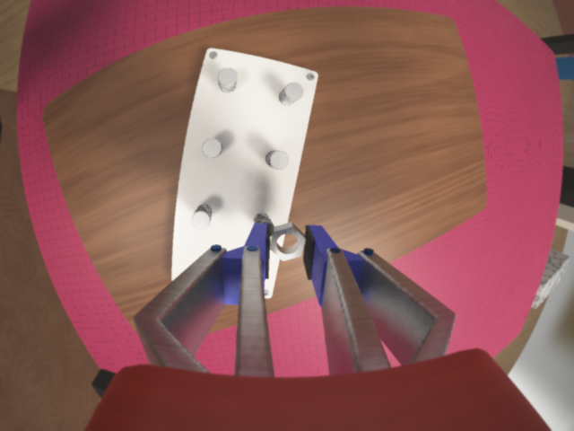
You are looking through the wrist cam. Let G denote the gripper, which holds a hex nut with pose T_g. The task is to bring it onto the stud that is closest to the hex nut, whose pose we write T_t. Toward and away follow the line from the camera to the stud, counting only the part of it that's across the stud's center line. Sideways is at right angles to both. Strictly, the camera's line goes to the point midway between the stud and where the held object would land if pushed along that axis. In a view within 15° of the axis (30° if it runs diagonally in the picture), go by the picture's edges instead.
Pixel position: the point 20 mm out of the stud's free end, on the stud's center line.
(271, 240)

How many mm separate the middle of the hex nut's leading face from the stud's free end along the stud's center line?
5.3 mm

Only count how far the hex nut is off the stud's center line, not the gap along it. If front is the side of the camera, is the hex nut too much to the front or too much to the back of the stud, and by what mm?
Too much to the back, 9.9 mm.

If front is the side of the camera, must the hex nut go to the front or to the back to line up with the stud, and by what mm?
To the front, 9.9 mm.

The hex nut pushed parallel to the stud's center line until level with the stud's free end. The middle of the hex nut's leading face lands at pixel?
(285, 235)

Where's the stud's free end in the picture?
(265, 229)

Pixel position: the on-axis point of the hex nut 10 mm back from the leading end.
(287, 244)

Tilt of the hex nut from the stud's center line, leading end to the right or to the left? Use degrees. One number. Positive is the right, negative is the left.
+9.3

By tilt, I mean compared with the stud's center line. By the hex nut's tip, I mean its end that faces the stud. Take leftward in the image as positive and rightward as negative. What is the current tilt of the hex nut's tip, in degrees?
-9.3°

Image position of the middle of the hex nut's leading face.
(286, 238)

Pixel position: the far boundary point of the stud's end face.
(270, 237)

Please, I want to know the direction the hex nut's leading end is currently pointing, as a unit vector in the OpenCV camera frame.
[-0.05, -0.26, 0.96]
